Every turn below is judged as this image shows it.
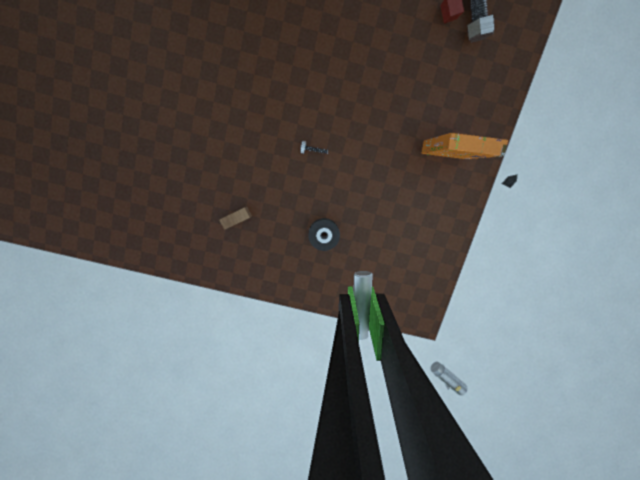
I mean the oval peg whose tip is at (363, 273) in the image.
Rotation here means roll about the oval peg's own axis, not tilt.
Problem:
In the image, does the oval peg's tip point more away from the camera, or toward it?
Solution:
toward
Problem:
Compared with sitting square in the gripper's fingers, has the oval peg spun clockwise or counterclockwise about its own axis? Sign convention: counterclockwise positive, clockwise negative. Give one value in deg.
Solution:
3.4
